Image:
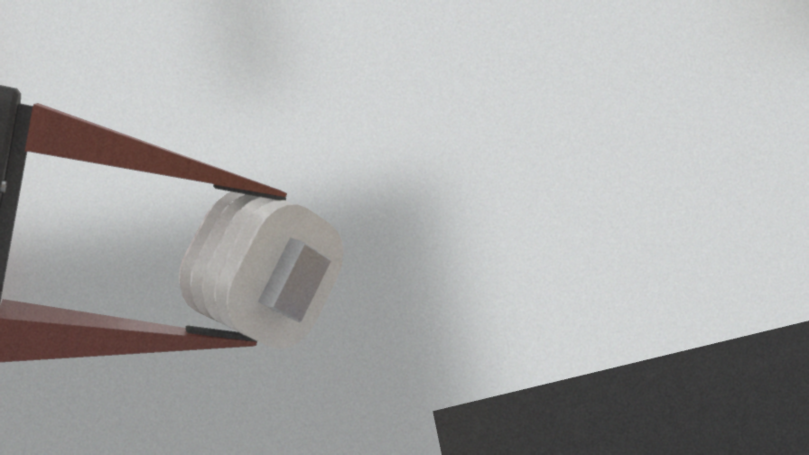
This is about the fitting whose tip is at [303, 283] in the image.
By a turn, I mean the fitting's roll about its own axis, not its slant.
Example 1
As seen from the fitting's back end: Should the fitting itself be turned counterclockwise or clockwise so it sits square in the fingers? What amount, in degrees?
Clockwise, 20 deg

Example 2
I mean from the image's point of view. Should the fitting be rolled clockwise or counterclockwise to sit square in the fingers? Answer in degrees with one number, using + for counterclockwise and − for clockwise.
20

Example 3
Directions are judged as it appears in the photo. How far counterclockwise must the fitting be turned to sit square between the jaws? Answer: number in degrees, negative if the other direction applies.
20
